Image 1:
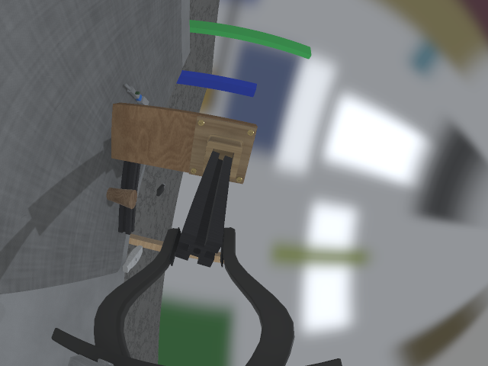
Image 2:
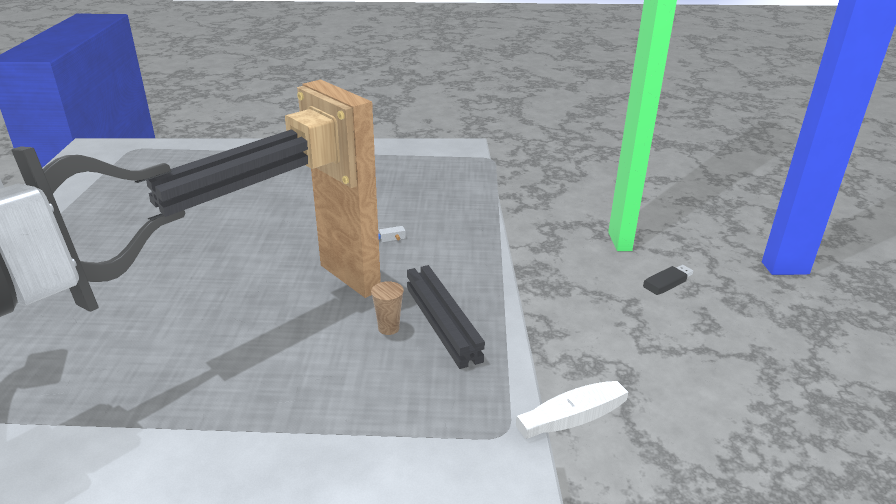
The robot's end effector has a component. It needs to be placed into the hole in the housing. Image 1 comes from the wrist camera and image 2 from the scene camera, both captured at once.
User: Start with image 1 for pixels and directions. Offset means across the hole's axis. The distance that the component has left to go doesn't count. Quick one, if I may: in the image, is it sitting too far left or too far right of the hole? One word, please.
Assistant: left
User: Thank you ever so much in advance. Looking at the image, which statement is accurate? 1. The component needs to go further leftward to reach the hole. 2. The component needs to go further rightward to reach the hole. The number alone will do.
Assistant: 2
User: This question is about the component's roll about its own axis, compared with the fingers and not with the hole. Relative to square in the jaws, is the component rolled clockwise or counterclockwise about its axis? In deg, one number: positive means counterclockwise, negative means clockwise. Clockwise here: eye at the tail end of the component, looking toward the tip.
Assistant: -25
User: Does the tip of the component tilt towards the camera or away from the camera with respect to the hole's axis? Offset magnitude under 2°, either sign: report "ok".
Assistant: towards
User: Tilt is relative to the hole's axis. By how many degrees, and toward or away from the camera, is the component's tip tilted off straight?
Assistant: 3 degrees, toward the camera.
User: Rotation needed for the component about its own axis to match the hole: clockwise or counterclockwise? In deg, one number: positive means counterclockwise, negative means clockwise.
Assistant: 10
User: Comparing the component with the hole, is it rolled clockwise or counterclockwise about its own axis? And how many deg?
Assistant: clockwise, 10°
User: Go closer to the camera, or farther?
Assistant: Closer.
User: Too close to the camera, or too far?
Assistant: Too far.
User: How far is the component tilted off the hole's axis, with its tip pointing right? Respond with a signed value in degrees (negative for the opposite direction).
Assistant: 1
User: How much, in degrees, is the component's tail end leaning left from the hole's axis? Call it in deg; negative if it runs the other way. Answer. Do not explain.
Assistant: 1
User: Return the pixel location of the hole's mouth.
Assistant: (221, 160)
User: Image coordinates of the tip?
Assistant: (218, 163)
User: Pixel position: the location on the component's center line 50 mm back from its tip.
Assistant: (211, 189)
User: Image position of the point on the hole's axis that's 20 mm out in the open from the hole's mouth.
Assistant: (220, 168)
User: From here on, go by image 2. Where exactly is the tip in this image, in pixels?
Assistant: (299, 146)
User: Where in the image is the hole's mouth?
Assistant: (298, 142)
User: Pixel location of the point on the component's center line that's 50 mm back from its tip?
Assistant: (240, 167)
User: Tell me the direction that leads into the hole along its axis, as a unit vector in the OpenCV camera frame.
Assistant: [0.73, -0.34, 0.59]
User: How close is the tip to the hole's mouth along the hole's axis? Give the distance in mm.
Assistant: 1.2 mm
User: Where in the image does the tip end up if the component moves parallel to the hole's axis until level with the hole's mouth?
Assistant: (301, 146)
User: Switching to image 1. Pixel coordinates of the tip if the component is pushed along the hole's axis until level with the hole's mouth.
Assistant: (218, 162)
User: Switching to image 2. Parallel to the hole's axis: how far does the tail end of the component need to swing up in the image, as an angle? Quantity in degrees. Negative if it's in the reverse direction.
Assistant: 2
